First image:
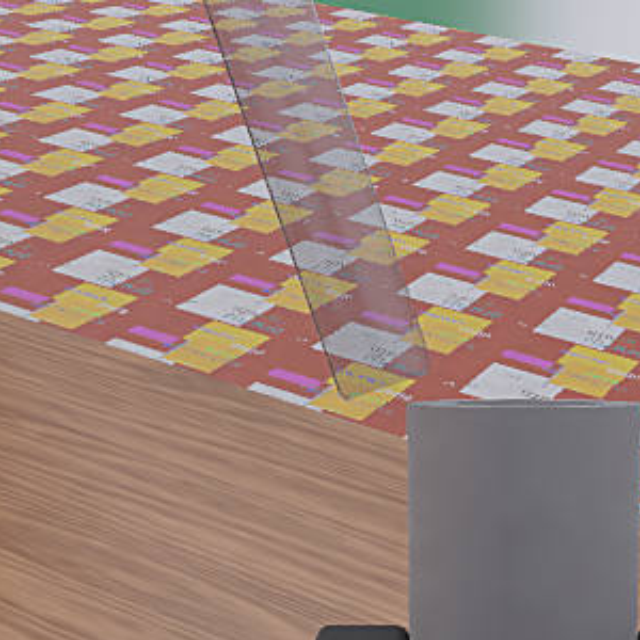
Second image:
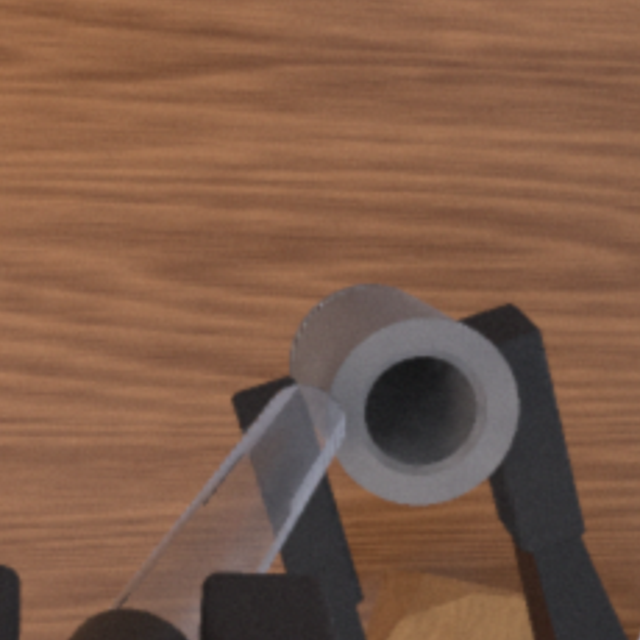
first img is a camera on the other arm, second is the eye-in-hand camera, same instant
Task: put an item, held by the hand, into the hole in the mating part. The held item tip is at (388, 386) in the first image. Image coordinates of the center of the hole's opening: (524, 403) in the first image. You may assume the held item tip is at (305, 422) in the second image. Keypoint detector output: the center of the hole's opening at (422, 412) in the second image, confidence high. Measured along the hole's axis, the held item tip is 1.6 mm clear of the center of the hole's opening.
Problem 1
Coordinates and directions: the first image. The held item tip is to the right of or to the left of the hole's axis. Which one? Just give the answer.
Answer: left

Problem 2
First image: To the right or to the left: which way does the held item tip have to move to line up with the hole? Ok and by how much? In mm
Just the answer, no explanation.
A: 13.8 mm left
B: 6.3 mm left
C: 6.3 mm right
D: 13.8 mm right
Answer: D

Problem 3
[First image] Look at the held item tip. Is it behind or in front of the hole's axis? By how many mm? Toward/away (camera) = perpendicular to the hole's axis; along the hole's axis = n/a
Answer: 4.5 mm behind

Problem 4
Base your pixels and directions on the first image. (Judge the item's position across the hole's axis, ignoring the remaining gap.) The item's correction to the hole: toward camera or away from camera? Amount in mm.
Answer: Toward camera, 4.5 mm.

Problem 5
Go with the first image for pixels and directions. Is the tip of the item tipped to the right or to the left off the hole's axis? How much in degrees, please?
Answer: 18 degrees right

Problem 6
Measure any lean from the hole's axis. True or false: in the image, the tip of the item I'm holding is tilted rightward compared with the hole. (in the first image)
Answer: True
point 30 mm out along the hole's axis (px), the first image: (525, 87)
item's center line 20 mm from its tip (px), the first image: (323, 194)
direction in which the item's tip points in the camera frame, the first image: [0.31, 0.94, 0.17]
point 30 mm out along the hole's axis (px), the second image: (474, 461)
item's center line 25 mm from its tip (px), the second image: (262, 486)
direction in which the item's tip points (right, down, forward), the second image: [0.34, -0.33, 0.88]
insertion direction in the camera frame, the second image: [0.06, -0.24, 0.97]
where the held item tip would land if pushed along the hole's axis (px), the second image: (304, 420)
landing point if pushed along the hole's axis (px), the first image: (388, 401)
